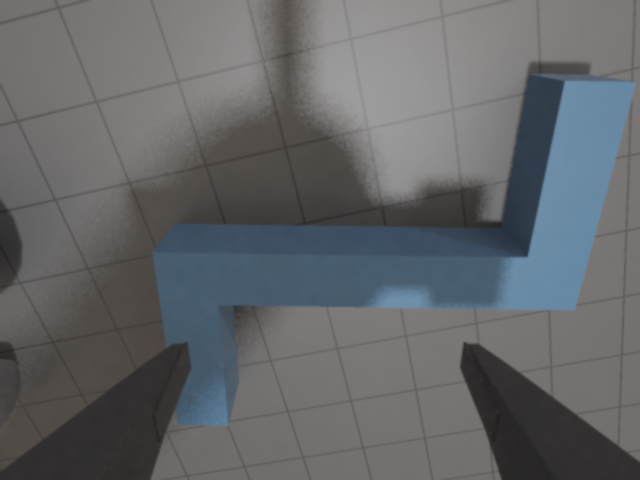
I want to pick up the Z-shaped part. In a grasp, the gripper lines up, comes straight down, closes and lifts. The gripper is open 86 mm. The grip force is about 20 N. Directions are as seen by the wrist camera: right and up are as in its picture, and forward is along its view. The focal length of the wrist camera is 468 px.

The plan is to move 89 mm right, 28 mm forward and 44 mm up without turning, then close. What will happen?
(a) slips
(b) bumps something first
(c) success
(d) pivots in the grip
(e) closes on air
c

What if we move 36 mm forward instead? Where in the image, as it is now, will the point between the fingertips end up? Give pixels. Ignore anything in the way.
[324, 333]

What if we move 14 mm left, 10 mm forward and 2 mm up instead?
[284, 342]

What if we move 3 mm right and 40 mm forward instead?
[330, 330]
